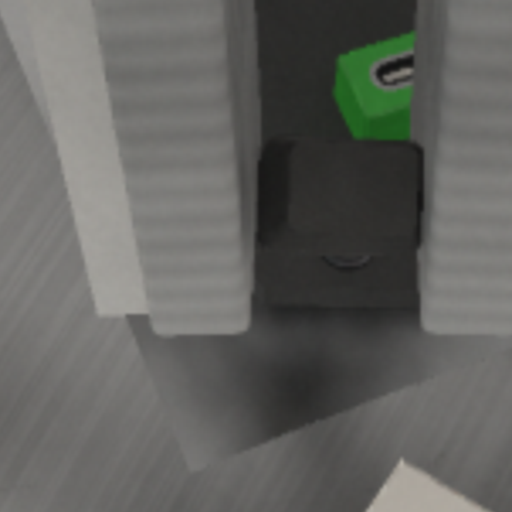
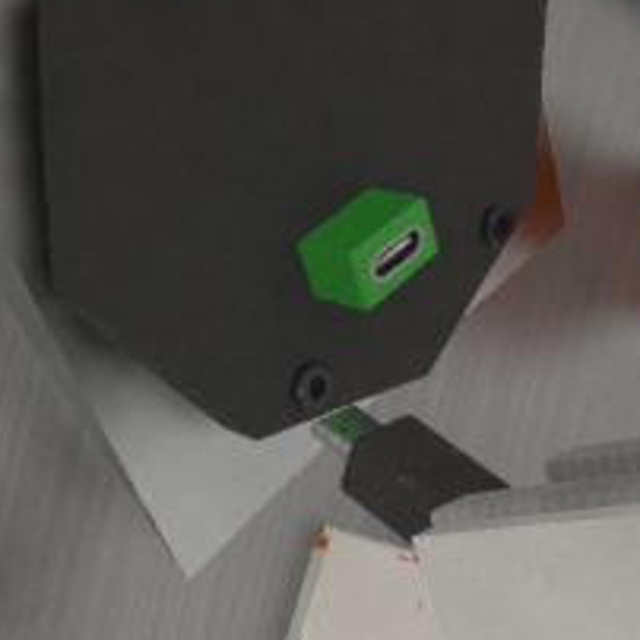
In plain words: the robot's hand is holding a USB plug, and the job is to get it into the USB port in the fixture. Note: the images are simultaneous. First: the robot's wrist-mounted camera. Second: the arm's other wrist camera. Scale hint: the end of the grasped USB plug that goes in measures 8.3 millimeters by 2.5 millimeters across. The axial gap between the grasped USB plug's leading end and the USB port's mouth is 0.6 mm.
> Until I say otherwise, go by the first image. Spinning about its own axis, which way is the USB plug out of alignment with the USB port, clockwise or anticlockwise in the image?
It's out clockwise.
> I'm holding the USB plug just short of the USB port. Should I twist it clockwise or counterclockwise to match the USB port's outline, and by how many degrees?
Counterclockwise, 23.2 degrees.
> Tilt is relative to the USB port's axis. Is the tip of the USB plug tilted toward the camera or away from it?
away
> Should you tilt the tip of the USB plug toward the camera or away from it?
toward
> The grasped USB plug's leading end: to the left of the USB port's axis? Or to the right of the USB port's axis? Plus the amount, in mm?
Left, 9 mm
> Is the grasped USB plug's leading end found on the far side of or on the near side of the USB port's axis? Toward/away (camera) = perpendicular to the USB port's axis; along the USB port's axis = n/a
Near side
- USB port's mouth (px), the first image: (414, 66)
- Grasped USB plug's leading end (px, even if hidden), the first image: (301, 217)
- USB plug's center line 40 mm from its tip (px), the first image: (342, 194)
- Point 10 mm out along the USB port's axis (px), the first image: (425, 21)
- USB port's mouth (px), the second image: (397, 253)
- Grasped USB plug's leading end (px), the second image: (332, 419)
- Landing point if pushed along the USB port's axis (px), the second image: (329, 418)
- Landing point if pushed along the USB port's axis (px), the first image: (300, 219)
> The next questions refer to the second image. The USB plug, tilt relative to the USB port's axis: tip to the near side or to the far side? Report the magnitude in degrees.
Near side, 10.7°
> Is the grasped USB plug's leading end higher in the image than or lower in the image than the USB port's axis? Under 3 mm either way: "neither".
Lower
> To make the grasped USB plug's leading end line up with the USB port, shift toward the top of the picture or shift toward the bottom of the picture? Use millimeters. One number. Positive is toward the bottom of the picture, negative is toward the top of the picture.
-22
